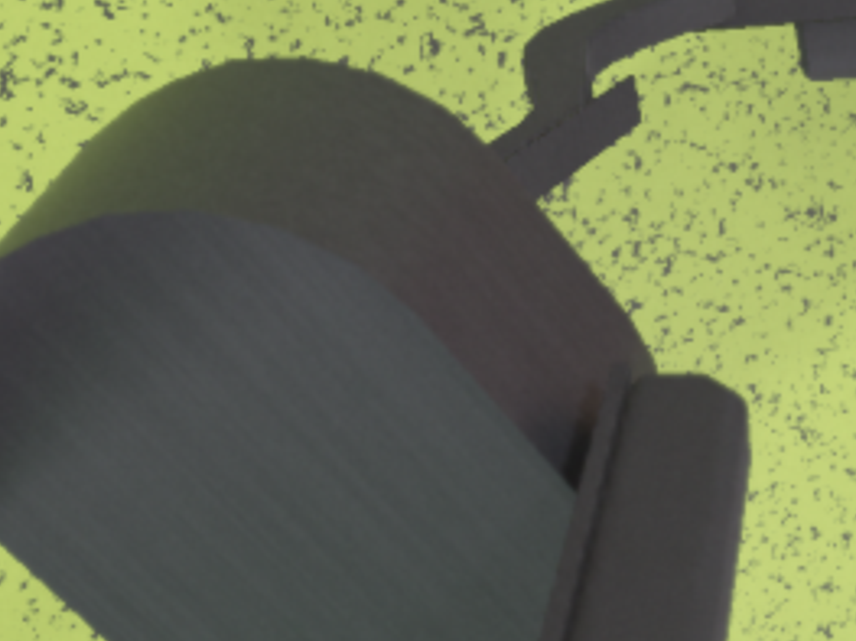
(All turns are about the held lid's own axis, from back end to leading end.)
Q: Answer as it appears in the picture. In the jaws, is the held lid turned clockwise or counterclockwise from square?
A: counterclockwise
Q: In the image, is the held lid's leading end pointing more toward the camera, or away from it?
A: away
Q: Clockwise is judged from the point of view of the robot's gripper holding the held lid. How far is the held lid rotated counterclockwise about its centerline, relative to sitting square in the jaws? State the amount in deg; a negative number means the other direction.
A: 30
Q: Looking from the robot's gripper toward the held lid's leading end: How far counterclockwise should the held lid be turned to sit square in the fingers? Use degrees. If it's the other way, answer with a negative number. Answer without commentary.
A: -30
